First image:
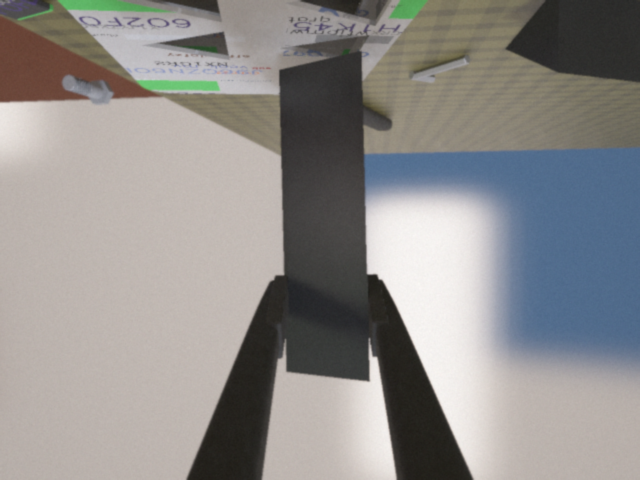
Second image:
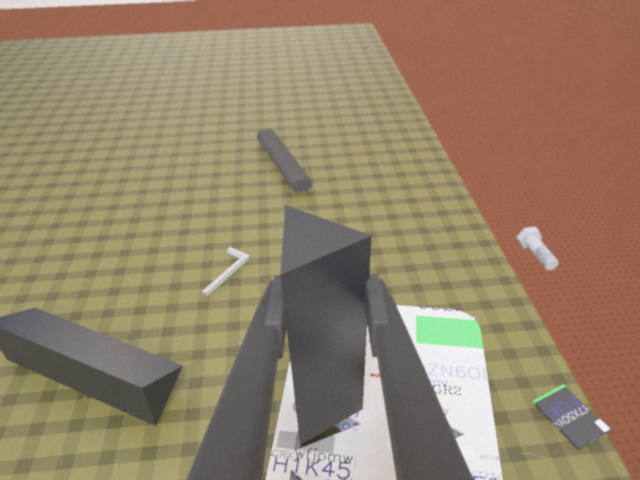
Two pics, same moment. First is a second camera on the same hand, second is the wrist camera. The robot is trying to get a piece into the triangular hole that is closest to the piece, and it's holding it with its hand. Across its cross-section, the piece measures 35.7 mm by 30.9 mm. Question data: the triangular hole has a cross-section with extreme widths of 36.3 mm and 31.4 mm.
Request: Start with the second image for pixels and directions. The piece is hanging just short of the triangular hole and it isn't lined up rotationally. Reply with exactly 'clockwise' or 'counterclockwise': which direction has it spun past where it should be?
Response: counterclockwise
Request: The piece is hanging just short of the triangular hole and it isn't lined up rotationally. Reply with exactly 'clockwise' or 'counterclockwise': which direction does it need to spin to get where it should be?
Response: clockwise
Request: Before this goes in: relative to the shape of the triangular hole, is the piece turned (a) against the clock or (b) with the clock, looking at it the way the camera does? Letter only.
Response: a
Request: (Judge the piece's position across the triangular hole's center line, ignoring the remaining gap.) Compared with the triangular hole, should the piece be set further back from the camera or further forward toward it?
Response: Further forward
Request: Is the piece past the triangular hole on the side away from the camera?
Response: Yes
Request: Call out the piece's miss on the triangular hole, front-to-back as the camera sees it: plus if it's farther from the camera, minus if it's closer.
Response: +1.0 mm
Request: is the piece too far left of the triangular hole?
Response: no
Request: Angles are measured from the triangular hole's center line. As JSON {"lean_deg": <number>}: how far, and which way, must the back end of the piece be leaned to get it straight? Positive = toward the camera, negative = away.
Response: {"lean_deg": -4}
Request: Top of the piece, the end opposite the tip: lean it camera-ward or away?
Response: Away
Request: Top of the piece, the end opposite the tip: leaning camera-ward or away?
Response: Camera-ward
